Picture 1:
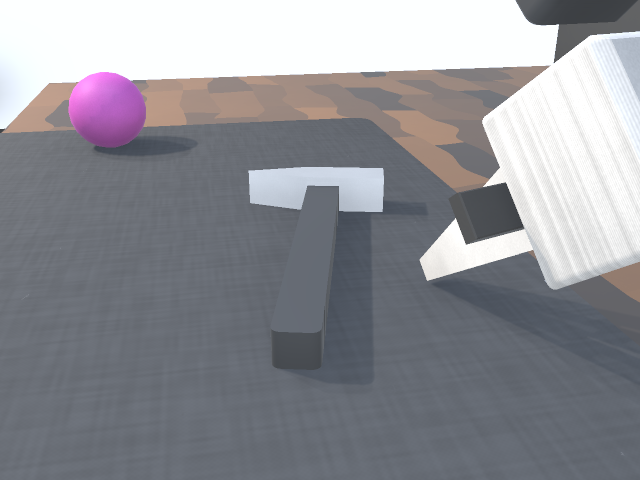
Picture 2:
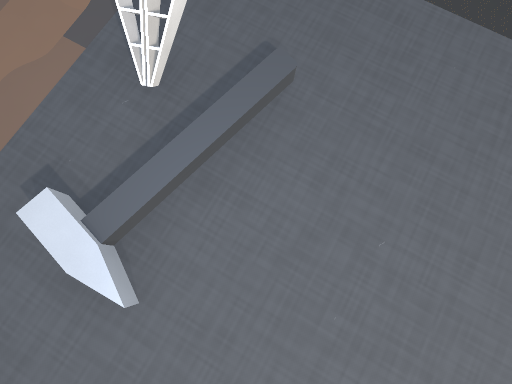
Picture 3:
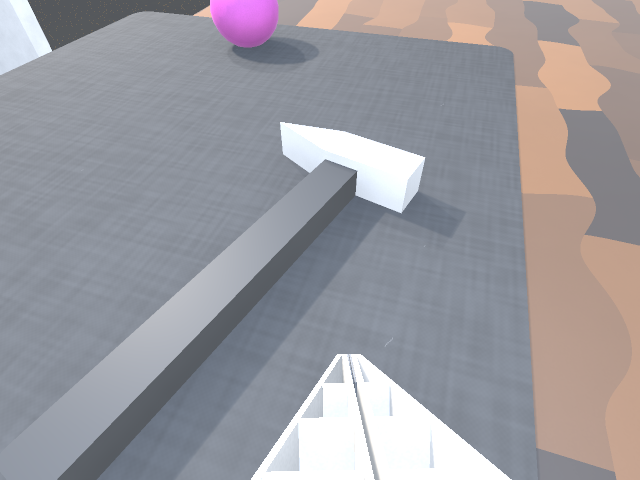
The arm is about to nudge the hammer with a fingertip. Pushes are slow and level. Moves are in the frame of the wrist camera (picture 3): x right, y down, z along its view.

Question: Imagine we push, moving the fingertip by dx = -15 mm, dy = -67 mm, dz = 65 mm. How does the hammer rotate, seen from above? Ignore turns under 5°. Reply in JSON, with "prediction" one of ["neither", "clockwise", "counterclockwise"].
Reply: {"prediction": "clockwise"}

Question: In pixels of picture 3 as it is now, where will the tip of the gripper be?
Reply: [311, 198]

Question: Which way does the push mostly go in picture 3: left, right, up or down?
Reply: up
